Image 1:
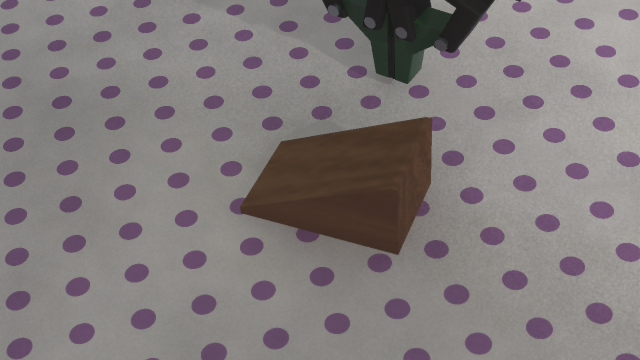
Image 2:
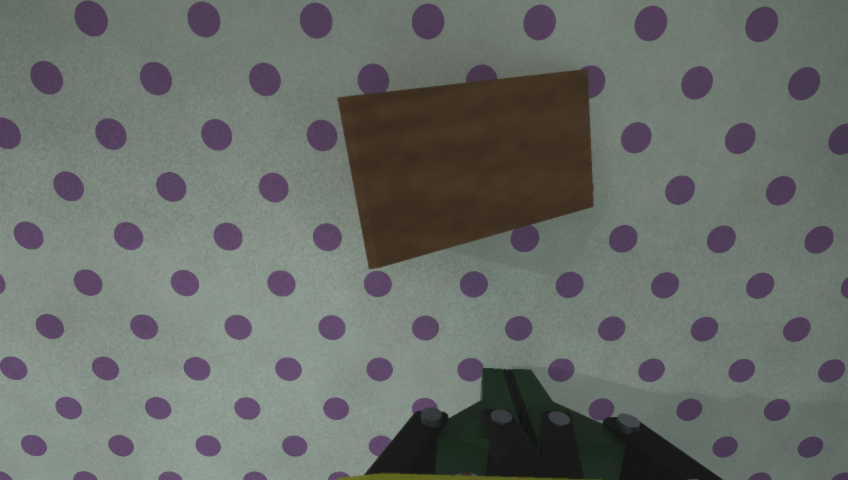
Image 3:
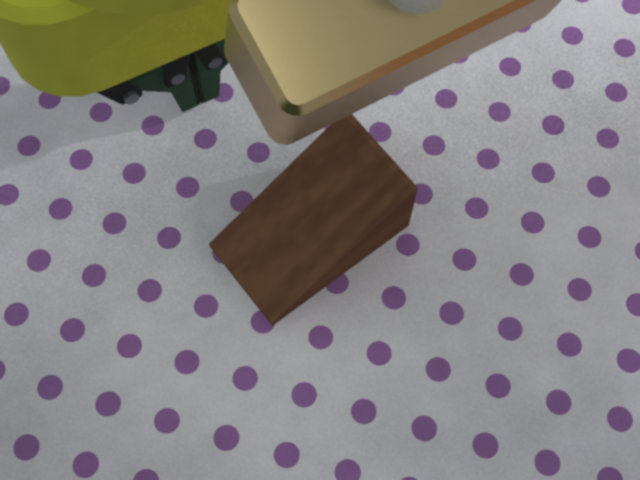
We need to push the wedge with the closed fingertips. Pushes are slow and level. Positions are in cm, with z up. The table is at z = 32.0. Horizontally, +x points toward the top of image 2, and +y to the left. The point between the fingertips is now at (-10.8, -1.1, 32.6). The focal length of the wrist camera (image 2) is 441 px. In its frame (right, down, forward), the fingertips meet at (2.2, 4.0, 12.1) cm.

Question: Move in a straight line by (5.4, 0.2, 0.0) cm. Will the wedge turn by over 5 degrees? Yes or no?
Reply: Yes
